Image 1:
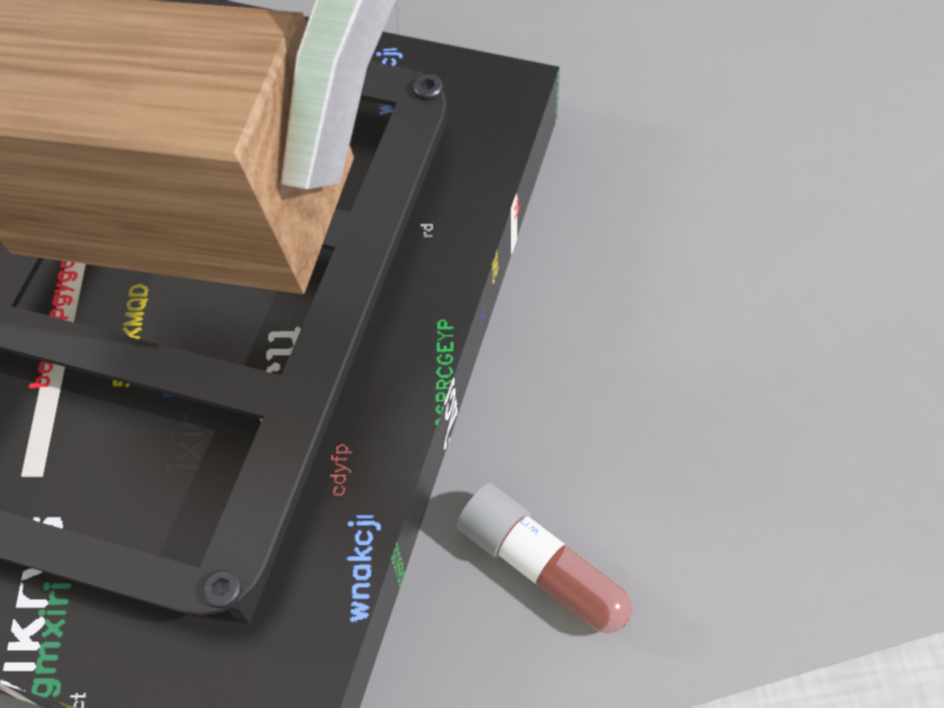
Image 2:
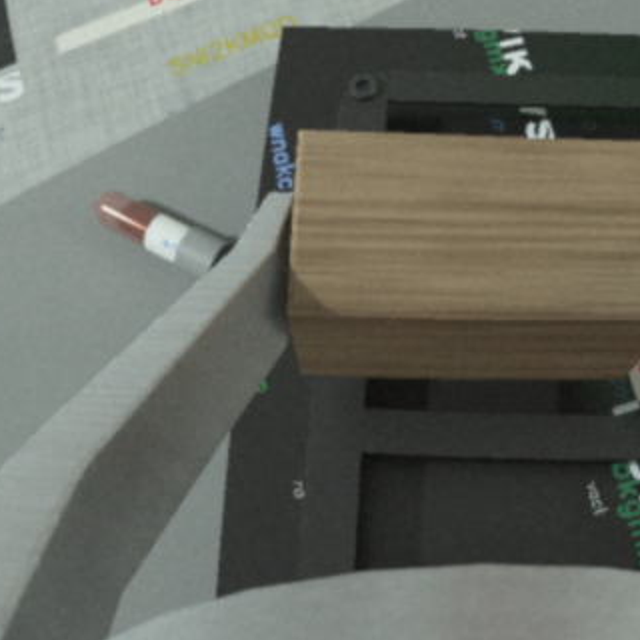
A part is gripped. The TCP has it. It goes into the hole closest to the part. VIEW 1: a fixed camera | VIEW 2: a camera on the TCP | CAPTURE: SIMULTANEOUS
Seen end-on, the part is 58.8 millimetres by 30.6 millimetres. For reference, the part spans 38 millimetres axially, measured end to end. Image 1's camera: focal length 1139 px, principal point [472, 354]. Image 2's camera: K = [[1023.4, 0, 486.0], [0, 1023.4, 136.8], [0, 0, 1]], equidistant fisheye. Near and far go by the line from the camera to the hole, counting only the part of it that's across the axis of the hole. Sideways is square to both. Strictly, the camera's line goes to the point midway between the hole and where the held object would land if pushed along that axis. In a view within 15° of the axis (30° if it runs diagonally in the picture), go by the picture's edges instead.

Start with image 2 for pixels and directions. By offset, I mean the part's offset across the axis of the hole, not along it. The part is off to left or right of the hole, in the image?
Left
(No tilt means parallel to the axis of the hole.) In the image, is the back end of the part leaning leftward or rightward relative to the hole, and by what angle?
Rightward, 6°
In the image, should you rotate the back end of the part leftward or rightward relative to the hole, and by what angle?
Leftward, 6°
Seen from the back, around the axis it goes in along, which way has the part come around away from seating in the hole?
Counterclockwise
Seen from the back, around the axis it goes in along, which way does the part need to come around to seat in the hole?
Clockwise
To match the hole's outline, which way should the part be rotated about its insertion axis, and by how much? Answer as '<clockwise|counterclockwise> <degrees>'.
clockwise 3
